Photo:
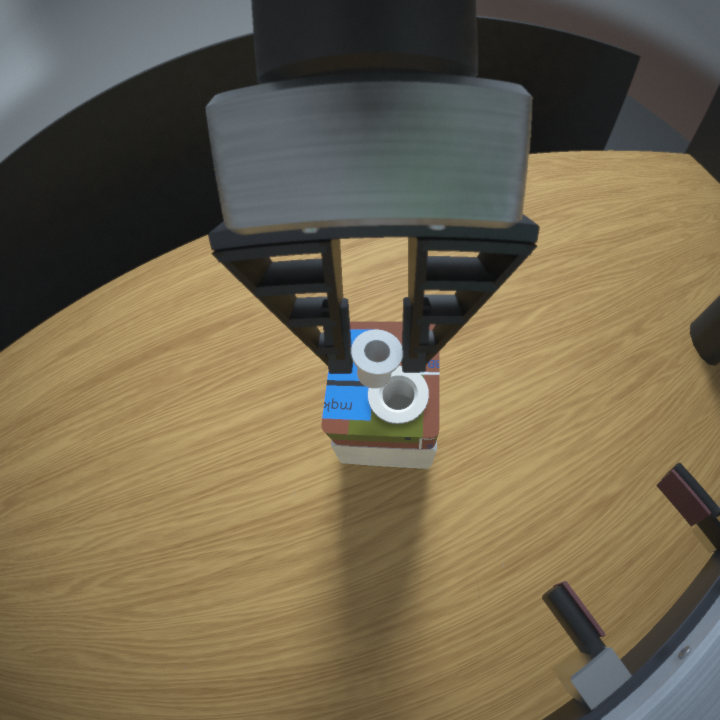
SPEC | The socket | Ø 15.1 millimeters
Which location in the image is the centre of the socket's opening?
[398, 393]
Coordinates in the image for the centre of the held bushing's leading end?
[374, 373]
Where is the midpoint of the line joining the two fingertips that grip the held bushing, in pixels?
[377, 367]
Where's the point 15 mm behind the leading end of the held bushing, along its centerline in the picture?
[376, 355]
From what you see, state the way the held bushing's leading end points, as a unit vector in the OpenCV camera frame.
[-0.02, 0.47, 0.88]
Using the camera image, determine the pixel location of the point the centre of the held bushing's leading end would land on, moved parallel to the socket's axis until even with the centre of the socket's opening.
[377, 386]
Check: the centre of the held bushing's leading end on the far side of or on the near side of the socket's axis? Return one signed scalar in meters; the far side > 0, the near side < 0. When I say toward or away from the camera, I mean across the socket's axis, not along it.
0.0054
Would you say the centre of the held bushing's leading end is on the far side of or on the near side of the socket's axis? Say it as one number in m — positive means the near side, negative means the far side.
-0.0054
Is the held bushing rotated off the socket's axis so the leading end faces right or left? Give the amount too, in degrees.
left, 9.9°
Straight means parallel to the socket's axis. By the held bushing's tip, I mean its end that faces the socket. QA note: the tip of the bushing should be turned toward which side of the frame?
Right
